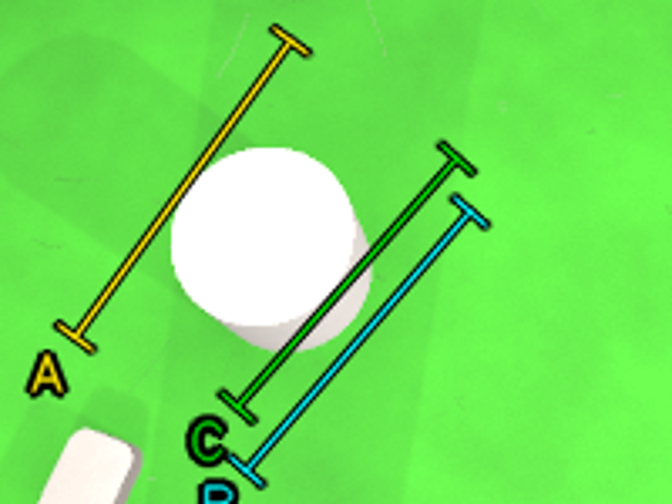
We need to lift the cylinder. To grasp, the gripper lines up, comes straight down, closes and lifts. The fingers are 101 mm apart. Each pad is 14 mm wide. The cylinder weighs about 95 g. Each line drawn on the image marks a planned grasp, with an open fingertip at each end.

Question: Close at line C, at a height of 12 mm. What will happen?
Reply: It's held firmly, and lifts cleanly.
